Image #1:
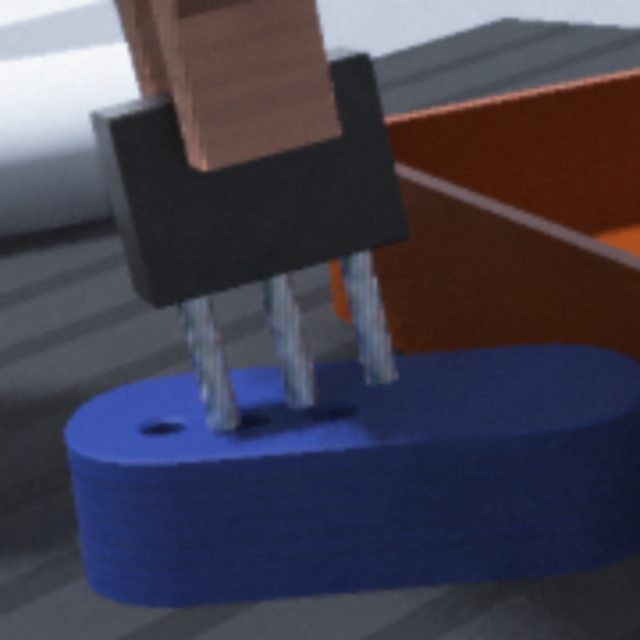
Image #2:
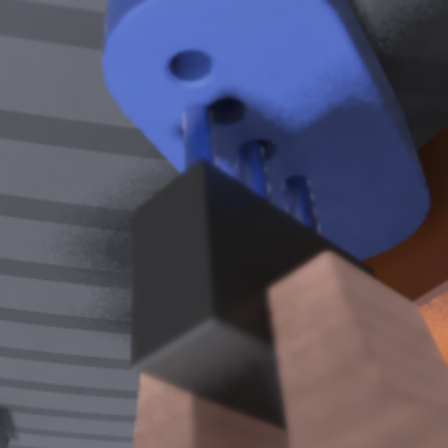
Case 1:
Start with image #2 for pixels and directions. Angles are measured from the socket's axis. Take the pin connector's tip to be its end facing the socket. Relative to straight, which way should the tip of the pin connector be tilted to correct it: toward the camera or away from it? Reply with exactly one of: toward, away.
toward
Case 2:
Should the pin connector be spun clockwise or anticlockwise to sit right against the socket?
clockwise
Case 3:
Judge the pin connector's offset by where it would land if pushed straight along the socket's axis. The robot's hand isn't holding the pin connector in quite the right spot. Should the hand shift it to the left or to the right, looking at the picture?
It should shift it to the left.
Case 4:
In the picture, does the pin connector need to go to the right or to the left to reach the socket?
It needs to go to the left.
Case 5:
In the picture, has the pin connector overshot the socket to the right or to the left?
It has overshot to the right.
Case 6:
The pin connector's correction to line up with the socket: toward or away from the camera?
Toward
